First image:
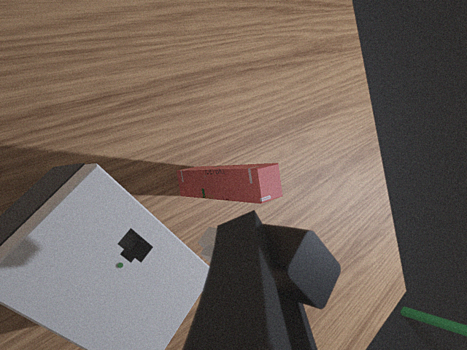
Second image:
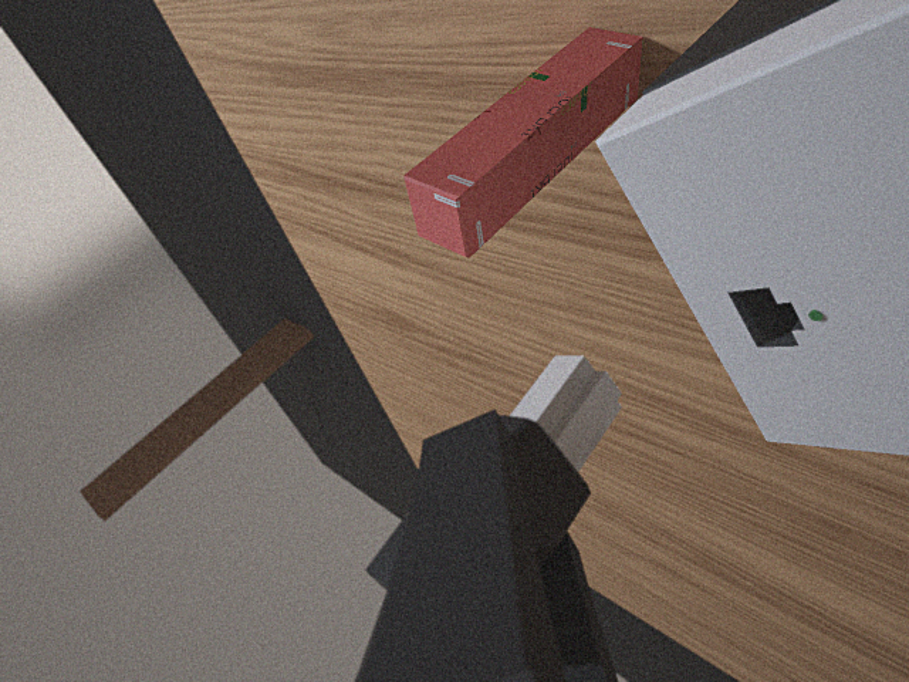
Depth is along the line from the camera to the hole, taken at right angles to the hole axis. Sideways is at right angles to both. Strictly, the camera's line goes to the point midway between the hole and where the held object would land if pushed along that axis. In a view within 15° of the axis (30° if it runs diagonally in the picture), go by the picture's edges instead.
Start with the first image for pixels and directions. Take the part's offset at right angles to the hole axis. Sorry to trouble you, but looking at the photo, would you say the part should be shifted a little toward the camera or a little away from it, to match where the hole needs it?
toward
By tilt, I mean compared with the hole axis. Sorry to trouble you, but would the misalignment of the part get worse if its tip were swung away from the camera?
Yes
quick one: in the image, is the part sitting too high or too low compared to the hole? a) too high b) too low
a
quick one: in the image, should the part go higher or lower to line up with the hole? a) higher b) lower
b
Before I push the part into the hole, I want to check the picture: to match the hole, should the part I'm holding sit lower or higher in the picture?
lower
